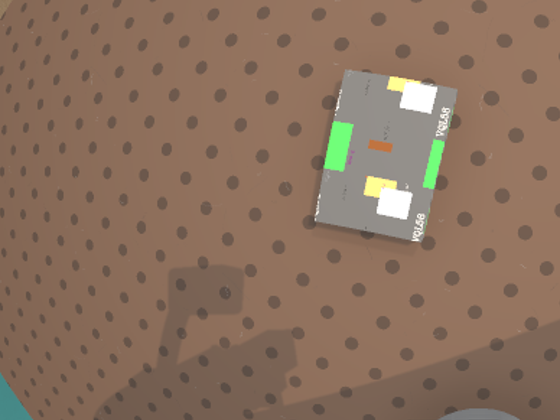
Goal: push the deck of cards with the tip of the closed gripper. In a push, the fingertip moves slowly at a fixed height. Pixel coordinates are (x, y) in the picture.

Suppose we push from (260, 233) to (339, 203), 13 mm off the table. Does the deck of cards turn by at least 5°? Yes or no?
Yes
